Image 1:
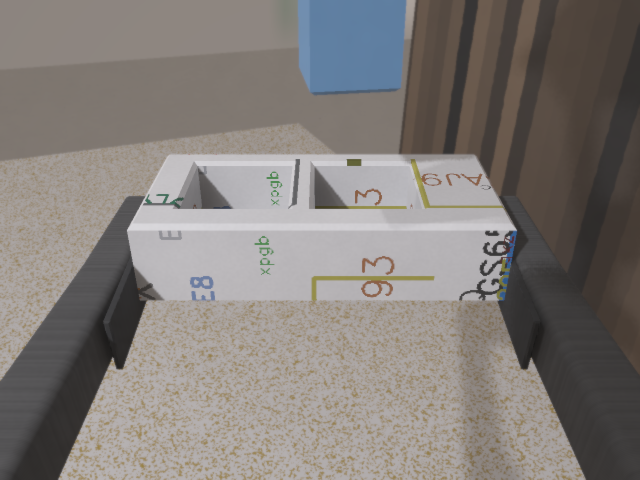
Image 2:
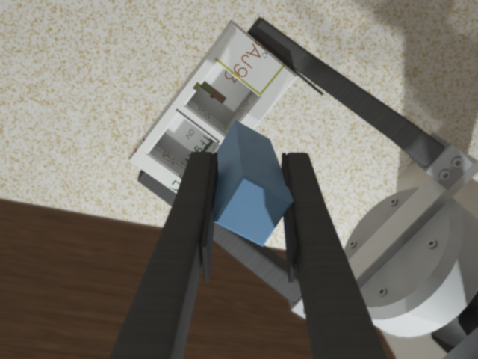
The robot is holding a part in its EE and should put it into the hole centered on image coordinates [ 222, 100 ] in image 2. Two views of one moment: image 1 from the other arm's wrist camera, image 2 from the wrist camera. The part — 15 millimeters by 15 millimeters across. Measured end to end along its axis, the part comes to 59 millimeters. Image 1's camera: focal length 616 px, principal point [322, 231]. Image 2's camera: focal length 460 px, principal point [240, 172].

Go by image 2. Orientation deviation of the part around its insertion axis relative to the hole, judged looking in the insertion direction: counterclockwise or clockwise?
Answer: counterclockwise

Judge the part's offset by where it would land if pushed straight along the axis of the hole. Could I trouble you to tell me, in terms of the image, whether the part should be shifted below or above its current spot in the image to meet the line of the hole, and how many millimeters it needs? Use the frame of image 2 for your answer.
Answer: Above, 11.9 mm

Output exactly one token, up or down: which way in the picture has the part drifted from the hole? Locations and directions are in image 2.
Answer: down

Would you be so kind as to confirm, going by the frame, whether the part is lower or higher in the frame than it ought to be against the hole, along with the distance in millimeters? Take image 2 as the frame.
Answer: Lower, 11.9 mm

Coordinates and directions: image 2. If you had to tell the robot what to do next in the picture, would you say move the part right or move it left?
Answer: I'd say move it left.

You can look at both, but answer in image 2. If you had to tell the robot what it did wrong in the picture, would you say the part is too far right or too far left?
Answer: I'd say it's too far right.

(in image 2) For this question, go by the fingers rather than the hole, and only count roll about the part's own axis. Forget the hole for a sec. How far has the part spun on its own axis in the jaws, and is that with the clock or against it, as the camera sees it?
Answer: 30 degrees with the clock

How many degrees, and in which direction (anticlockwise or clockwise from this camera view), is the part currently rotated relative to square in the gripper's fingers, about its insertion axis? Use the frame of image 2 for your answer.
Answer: 30°, clockwise

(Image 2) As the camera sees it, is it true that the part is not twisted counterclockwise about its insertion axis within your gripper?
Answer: Yes
